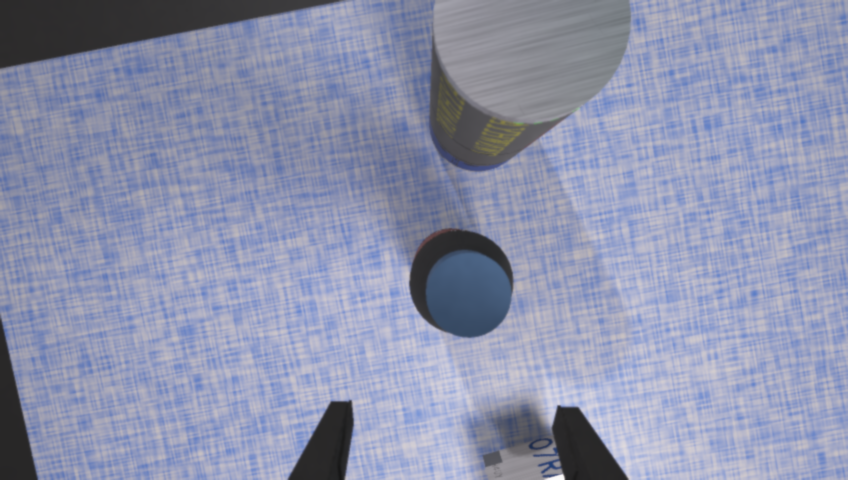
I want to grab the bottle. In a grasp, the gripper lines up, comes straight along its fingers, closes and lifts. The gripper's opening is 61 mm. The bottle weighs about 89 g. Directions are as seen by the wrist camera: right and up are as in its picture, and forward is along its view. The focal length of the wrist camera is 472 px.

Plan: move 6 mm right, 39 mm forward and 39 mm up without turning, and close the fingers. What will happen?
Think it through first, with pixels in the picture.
Open fingertips: (384, 273) and (542, 277)
Their height above the table: 81 mm
Way in: clear.
The fingers overlap it by 32 mm from their tips.
Width at the pads: 38 mm
Once gripped, the pads press on it about 25° from head-on.
Weight: about 89 g
Center of mass: (456, 274)
The pads can hold that.
Answer: It's held firmly, and lifts cleanly.
